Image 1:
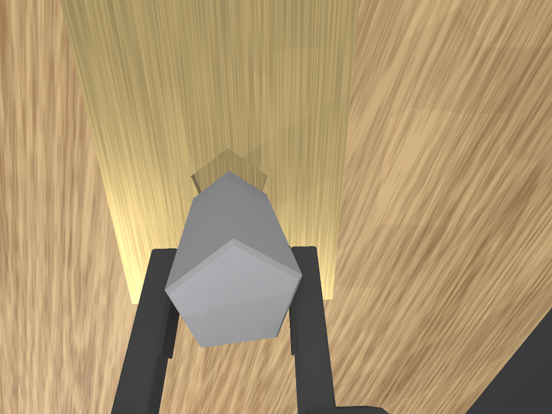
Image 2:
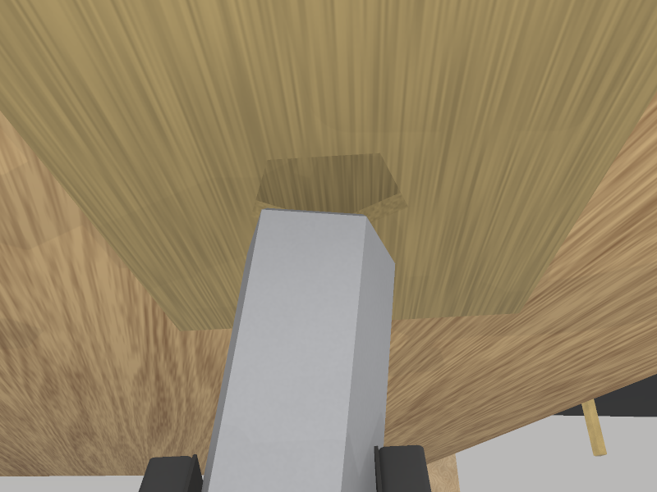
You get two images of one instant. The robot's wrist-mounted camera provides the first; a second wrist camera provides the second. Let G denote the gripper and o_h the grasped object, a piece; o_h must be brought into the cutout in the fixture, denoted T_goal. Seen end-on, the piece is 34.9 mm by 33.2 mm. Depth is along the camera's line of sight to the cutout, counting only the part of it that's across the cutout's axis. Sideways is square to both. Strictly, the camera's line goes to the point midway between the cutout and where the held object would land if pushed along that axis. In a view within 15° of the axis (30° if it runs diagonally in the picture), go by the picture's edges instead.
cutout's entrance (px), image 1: [230, 187]
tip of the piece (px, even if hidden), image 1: [231, 206]
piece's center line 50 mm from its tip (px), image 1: [234, 261]
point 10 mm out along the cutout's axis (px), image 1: [227, 193]
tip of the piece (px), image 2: [319, 242]
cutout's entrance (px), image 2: [327, 198]
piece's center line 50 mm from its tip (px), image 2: [288, 476]
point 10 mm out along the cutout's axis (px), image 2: [329, 233]
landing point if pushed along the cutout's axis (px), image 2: [317, 187]
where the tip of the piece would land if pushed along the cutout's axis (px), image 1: [234, 196]

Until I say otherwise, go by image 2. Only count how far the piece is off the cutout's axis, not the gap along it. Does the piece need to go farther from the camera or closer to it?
Farther from the camera, by 5 mm.

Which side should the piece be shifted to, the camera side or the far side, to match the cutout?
The far side, 5 mm.

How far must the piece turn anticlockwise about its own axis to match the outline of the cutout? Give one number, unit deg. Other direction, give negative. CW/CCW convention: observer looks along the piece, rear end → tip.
0

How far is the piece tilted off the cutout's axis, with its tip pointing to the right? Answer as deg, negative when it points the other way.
8

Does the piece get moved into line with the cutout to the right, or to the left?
right

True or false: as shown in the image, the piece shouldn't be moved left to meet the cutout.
True
